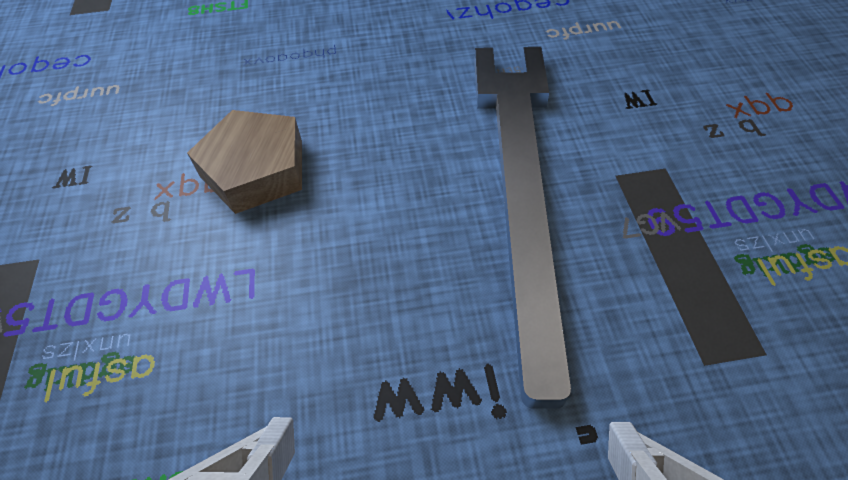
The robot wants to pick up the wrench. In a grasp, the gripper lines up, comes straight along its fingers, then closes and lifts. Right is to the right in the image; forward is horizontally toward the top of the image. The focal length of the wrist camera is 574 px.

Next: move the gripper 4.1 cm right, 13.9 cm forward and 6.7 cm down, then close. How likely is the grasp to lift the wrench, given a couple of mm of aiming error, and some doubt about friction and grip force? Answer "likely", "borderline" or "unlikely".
likely
